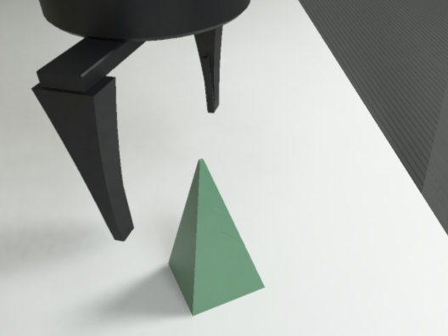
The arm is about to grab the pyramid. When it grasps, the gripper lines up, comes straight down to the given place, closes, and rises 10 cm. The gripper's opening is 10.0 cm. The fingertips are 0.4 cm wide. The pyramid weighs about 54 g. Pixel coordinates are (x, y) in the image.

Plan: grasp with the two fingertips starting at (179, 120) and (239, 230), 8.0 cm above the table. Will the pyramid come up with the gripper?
Yes.
